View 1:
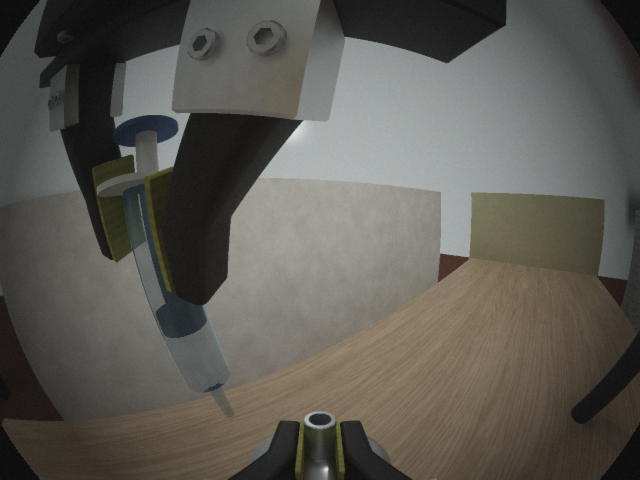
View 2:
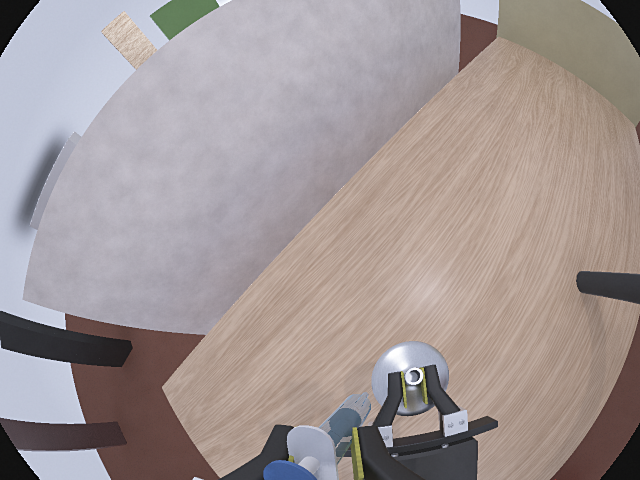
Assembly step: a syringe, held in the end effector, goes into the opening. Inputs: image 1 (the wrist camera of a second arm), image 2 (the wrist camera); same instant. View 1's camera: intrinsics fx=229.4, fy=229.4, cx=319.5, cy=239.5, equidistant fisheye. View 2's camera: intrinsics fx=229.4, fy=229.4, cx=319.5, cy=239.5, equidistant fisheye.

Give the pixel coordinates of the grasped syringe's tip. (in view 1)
[229, 413]
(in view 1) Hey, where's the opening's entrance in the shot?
[320, 419]
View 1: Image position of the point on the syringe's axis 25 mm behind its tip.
[203, 366]
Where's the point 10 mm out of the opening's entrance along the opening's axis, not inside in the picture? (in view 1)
[320, 399]
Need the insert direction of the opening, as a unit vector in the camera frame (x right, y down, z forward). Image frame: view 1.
[0.00, 0.99, -0.13]
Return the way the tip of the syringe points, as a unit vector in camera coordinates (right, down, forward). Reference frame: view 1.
[0.14, 0.97, 0.19]
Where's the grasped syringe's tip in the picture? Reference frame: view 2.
[365, 394]
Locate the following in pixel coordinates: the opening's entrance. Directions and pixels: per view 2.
[414, 376]
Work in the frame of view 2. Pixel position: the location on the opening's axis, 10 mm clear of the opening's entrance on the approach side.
[415, 375]
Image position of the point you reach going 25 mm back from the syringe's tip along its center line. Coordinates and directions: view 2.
[355, 408]
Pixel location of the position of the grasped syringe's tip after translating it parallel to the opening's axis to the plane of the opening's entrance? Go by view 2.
[366, 394]
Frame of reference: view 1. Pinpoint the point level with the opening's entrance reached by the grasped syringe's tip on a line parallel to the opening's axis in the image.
[231, 422]
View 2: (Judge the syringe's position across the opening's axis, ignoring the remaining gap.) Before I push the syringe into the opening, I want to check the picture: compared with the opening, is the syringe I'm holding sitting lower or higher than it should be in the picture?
lower
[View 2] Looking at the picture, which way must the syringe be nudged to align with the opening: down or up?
Up
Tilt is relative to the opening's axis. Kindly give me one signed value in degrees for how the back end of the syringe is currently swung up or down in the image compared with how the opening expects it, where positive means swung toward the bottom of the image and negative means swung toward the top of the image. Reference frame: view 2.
+19°
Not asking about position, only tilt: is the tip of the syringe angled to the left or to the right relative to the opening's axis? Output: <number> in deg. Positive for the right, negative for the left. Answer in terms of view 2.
+8
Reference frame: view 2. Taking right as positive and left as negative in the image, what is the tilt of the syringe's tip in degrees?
8°
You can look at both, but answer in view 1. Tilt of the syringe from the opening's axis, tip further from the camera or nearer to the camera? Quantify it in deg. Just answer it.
Further, 17 degrees
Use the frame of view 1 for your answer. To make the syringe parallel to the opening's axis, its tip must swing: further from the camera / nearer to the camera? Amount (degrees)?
Nearer, 17 degrees
